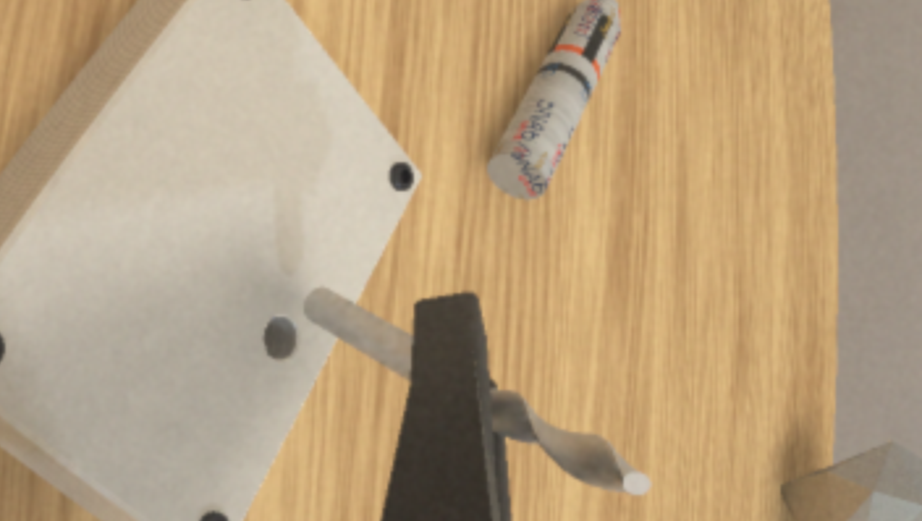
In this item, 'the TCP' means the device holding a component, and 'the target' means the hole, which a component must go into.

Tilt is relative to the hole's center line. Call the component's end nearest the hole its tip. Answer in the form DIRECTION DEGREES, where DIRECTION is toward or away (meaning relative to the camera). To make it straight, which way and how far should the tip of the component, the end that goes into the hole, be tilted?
toward 10
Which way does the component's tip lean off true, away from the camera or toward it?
Away
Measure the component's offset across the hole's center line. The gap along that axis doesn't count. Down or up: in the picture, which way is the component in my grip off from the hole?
up
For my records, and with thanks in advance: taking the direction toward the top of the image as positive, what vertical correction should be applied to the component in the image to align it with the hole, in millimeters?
-6 mm
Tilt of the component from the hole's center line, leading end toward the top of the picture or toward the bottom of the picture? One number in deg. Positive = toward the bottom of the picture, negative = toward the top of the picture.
-18
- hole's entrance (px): (282, 338)
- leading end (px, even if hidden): (317, 303)
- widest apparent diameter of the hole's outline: 44 px
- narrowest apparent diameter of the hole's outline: 33 px
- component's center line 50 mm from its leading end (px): (539, 430)
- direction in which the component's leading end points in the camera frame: [-0.60, -0.18, 0.78]
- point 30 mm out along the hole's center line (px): (427, 344)
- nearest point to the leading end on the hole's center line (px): (313, 339)
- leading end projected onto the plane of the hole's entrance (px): (286, 303)
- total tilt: 21°
